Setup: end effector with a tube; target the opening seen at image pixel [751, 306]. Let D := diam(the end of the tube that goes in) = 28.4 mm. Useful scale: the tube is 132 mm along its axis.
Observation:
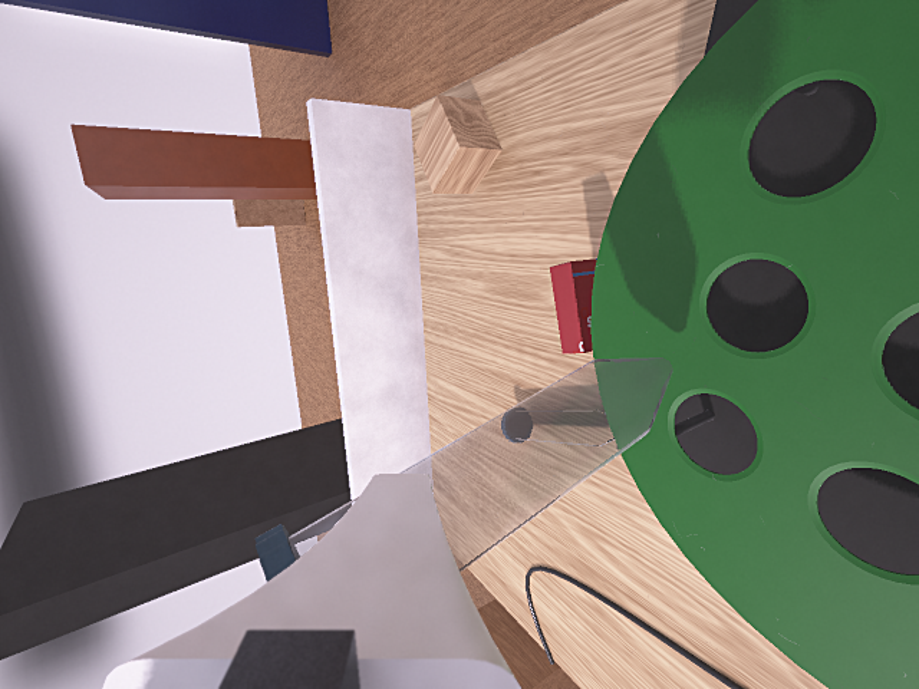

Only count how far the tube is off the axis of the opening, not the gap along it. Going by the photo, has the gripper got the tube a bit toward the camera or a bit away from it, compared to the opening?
A bit away from the camera, 27.1 mm.
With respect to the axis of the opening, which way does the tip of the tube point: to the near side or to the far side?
near side
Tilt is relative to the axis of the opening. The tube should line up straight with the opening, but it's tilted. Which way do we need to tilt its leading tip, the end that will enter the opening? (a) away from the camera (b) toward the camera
a
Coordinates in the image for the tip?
(663, 366)
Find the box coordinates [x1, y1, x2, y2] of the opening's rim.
[705, 259, 807, 352]
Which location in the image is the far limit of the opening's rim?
(707, 321)
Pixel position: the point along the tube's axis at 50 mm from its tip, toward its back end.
(559, 435)
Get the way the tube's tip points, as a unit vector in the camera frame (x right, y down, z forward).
[0.82, -0.39, 0.43]
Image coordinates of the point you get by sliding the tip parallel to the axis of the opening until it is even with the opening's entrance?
(686, 359)
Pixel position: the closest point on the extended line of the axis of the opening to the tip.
(729, 312)
